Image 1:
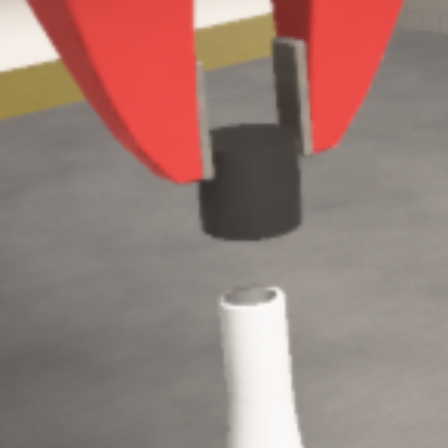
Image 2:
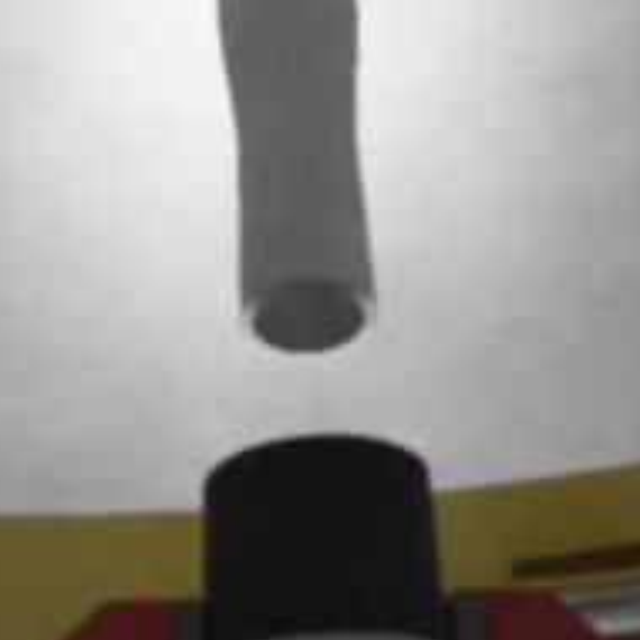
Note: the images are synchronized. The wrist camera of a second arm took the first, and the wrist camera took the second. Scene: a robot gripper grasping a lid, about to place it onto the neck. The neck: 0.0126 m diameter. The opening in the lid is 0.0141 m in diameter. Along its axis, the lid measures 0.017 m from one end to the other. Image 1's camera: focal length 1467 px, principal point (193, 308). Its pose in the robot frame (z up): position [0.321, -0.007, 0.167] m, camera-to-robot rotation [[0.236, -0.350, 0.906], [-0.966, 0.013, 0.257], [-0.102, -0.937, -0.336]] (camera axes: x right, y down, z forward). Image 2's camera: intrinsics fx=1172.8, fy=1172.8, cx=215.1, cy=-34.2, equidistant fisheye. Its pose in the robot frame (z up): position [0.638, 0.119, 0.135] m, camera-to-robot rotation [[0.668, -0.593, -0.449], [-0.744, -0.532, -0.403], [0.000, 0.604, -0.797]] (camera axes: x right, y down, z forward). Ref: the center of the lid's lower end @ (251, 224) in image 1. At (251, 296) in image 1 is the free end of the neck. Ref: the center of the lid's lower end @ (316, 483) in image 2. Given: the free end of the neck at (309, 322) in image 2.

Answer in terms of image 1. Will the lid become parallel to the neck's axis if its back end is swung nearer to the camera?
no

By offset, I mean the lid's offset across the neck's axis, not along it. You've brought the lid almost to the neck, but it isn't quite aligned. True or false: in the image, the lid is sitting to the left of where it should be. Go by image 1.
False

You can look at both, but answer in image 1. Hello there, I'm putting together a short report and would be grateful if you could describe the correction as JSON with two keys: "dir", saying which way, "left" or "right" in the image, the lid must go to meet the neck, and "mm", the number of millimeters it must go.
{"dir": "left", "mm": 1}

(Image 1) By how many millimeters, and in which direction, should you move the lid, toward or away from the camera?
2 mm away from the camera
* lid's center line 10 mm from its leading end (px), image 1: (248, 172)
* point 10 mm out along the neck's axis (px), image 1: (246, 246)
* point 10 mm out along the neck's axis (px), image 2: (315, 417)
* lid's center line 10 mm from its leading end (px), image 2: (322, 591)
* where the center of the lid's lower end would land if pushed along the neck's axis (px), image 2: (307, 340)
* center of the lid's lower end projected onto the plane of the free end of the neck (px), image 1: (258, 300)

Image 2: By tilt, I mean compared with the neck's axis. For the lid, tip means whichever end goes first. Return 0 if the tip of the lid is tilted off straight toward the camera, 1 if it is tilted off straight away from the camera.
0

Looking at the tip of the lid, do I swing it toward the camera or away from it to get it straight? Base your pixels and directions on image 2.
Away
